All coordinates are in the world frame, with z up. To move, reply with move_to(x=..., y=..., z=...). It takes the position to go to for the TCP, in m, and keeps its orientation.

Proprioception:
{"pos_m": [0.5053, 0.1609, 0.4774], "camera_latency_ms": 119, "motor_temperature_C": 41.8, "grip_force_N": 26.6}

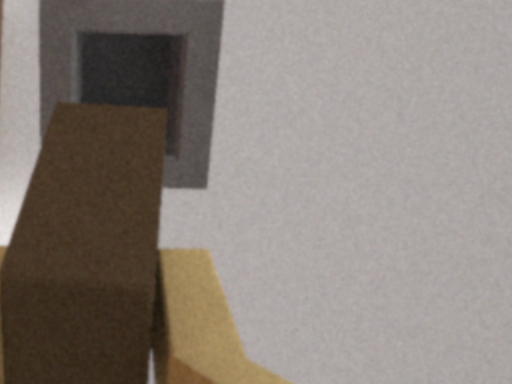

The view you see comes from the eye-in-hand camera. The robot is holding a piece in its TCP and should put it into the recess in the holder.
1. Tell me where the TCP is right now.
[0.5053, 0.1609, 0.4774]
